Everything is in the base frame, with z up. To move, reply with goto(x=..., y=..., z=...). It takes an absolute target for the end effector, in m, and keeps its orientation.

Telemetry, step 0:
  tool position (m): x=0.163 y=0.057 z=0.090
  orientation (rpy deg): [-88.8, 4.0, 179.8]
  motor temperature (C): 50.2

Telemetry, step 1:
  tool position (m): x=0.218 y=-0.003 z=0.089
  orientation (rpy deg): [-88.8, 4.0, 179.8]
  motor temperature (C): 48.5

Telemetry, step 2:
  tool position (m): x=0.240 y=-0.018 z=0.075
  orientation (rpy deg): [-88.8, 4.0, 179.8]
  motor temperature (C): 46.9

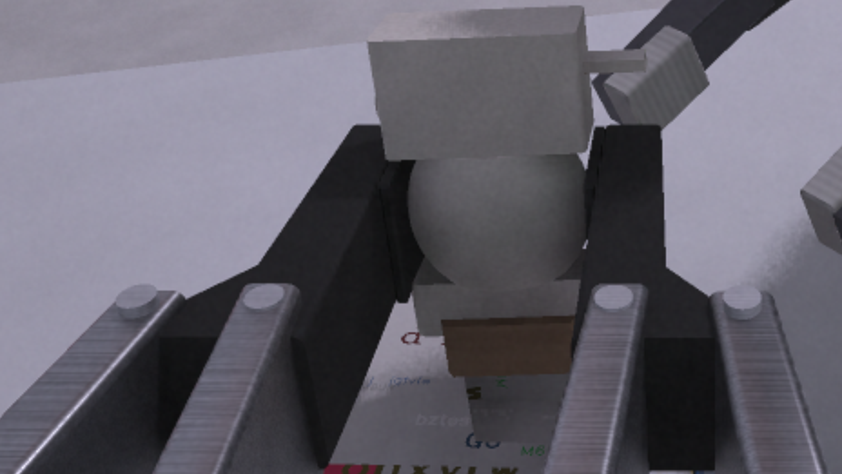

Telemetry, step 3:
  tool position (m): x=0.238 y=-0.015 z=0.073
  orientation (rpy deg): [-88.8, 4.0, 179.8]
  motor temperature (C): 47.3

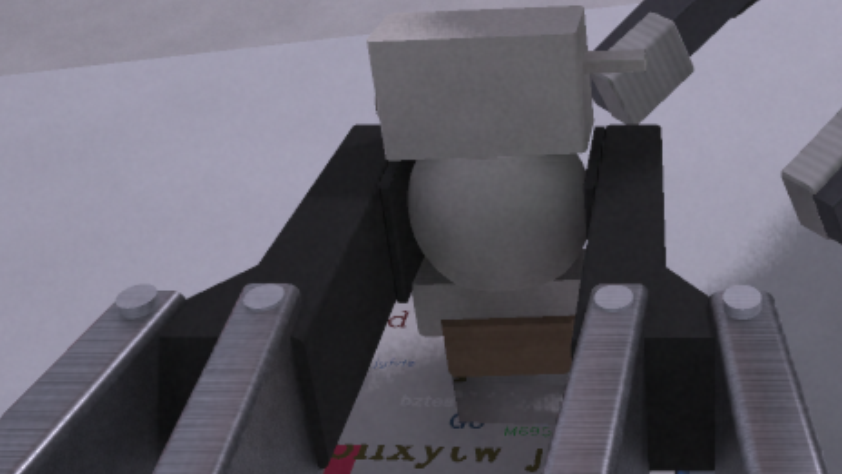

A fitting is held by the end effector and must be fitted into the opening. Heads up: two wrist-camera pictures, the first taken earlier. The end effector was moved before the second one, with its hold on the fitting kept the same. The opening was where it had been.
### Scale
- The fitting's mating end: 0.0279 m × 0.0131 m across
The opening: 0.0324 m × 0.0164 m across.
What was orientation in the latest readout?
[-88.8, 4.0, 179.8]
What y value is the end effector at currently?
-0.015 m
